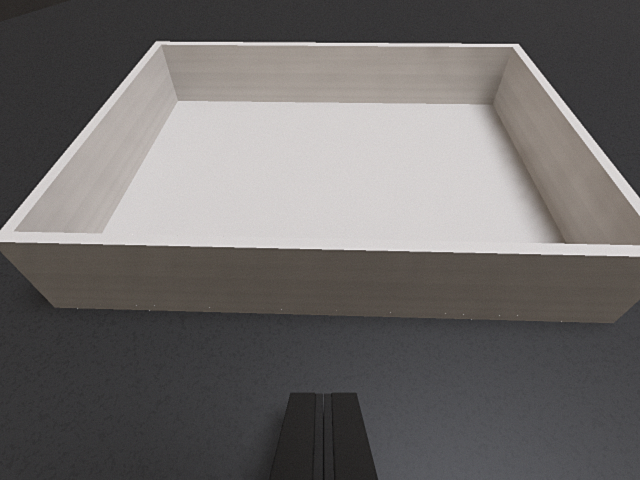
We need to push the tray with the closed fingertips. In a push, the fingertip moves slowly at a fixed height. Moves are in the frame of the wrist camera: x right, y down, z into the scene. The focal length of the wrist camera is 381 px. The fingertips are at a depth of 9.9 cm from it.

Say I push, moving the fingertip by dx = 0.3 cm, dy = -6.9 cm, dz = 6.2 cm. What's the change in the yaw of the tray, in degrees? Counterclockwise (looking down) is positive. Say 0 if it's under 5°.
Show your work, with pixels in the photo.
The push goes from [323, 417] to [329, 185].
In the photo, it goes mostly up.
The center of mass is at [331, 163].
The push's line passes through the center of mass.
Pushing up, through the center of mass, slides it with almost no turn.
Answer: 0

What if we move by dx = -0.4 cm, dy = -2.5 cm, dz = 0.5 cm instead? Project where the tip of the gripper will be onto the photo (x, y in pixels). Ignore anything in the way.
[309, 317]
